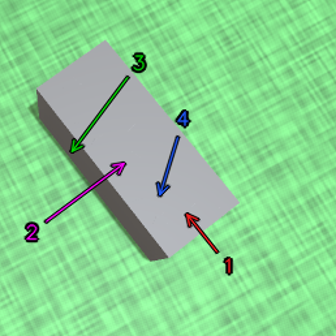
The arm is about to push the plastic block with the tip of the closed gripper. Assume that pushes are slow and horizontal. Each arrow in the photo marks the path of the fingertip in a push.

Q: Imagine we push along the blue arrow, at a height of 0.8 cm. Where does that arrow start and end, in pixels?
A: From [177, 137] to [159, 194]

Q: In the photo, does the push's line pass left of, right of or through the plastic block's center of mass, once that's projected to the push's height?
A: Right of it

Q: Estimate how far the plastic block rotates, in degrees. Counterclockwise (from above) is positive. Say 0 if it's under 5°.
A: -28
